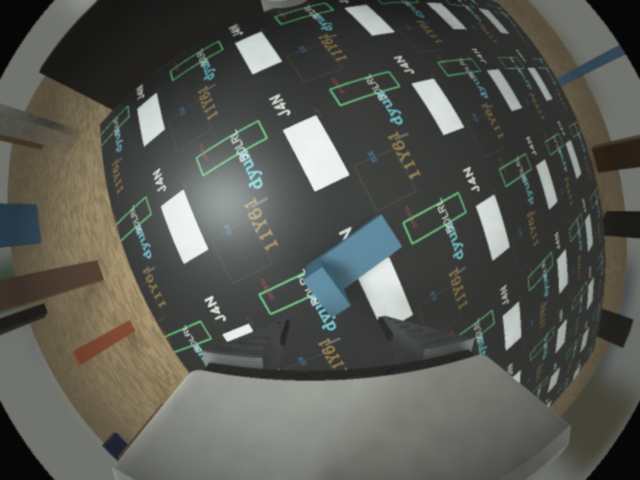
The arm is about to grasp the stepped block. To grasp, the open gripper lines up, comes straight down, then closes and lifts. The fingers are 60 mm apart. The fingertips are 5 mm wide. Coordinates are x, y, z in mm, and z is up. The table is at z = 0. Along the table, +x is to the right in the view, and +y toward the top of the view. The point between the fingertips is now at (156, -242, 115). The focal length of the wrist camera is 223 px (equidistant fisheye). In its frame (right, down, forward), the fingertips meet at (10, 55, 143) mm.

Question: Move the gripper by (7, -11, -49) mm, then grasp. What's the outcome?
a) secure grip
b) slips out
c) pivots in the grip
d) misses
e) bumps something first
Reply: b

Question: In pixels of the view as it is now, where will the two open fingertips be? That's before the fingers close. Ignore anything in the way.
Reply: (304, 310) and (370, 308)

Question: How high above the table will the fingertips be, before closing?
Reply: 66 mm

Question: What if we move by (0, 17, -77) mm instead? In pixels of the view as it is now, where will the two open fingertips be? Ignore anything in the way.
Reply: (298, 274) and (358, 272)

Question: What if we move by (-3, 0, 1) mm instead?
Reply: (284, 322) and (373, 320)

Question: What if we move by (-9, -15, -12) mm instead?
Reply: (280, 333) and (360, 331)

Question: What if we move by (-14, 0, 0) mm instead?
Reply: (270, 321) and (358, 320)

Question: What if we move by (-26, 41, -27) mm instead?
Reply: (259, 256) and (337, 255)

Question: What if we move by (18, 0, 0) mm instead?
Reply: (316, 322) and (401, 317)

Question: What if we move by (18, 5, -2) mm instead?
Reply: (317, 314) and (402, 309)

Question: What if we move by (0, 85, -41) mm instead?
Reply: (294, 201) and (367, 200)
